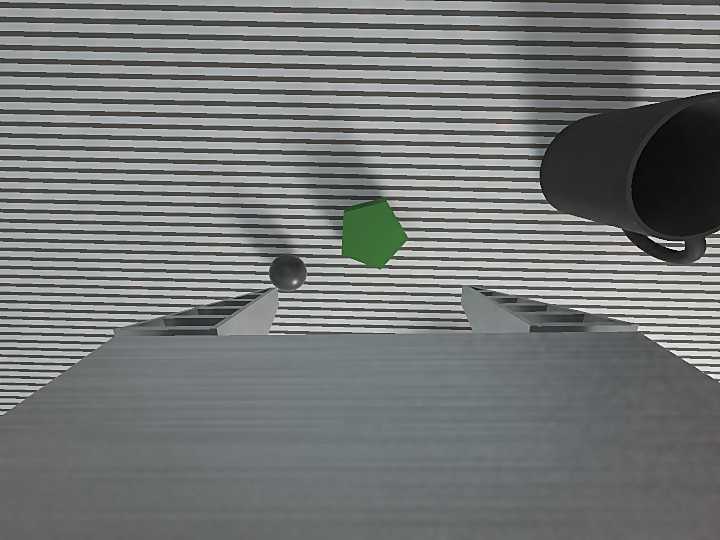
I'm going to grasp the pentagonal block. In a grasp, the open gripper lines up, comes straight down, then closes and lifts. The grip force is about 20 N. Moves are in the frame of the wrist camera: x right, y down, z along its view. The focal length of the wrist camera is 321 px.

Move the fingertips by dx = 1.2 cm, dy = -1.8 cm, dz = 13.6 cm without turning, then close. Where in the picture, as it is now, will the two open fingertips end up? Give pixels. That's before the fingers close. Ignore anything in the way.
(330, 263) and (426, 262)

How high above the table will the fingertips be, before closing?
1.7 cm

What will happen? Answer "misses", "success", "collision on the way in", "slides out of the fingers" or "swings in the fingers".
slides out of the fingers

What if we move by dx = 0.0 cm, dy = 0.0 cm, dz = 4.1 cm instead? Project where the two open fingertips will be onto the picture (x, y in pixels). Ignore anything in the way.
(295, 290) and (439, 289)

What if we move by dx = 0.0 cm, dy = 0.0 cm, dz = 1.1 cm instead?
(283, 294) and (454, 292)
